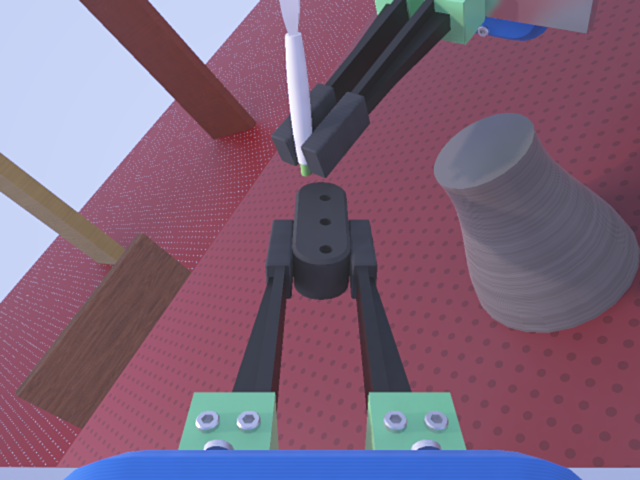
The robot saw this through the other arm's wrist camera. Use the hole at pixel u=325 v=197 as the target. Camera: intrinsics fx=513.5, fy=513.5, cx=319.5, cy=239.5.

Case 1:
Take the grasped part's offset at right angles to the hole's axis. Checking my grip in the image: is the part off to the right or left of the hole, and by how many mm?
Left, 7 mm
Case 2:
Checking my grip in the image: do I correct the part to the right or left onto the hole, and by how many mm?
Right, 7 mm
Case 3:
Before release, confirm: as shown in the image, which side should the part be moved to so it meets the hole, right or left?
Right
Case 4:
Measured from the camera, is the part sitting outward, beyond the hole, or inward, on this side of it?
Outward
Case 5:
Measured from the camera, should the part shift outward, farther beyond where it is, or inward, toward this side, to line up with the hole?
Inward
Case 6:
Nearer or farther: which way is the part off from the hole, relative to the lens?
Farther
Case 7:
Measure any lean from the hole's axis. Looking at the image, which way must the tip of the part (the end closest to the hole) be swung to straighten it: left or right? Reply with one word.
left
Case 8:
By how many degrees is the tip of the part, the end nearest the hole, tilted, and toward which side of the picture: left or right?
4° to the right
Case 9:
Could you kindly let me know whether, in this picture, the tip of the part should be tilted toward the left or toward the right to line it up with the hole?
The tip should be tilted toward the left.
